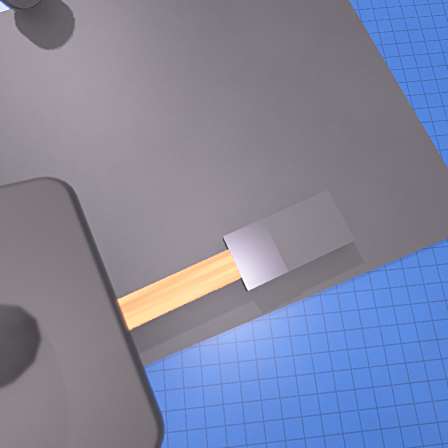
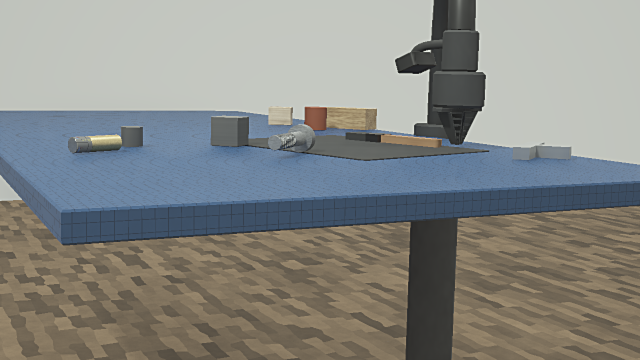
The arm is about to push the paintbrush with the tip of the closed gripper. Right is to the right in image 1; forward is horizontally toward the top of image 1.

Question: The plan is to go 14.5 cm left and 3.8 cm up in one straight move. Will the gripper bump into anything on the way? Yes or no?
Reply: No
